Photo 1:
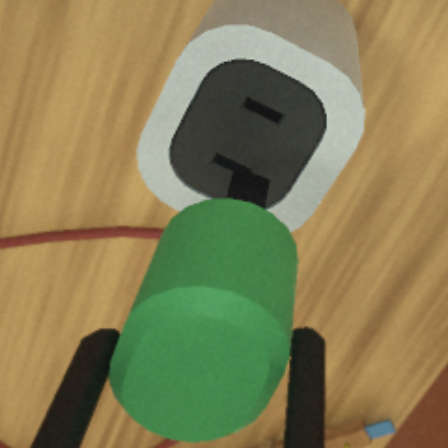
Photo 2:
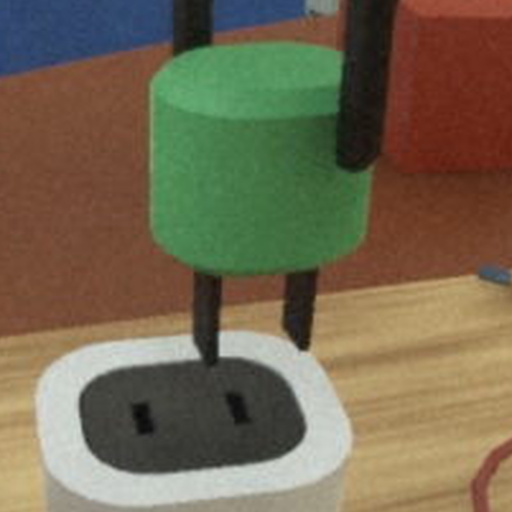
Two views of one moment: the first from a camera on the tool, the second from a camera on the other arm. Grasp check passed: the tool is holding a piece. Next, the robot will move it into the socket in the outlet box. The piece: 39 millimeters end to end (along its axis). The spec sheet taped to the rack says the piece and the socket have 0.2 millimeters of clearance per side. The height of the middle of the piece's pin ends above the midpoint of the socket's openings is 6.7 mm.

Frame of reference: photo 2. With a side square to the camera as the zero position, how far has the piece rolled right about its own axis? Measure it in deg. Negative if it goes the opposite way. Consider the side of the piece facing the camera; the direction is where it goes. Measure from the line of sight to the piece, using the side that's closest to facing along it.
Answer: 23
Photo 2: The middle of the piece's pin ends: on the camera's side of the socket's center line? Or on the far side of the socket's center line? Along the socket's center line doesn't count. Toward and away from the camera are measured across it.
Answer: Far side
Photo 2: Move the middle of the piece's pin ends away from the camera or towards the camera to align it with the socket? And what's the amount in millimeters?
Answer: 5.5 mm towards
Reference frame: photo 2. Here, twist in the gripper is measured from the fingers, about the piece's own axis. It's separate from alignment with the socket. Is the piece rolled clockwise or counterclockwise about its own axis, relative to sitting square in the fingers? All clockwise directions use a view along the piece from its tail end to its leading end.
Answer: Clockwise
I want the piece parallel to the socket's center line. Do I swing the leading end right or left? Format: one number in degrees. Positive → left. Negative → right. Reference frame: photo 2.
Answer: 0
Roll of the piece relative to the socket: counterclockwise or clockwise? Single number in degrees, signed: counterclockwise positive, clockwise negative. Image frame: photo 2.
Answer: 6
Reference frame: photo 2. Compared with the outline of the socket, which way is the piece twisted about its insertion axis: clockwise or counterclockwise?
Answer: It's twisted counterclockwise.
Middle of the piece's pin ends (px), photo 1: (239, 204)
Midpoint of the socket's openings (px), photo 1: (246, 140)
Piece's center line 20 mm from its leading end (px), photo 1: (220, 280)
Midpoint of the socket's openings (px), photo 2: (191, 411)
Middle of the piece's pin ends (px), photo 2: (250, 347)
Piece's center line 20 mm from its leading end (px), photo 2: (259, 211)
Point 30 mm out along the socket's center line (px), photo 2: (196, 203)
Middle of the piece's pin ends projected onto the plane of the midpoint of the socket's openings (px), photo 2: (247, 388)
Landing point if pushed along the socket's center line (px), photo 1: (244, 183)
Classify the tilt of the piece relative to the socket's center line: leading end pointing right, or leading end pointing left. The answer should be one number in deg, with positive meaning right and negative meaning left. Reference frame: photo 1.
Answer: 0
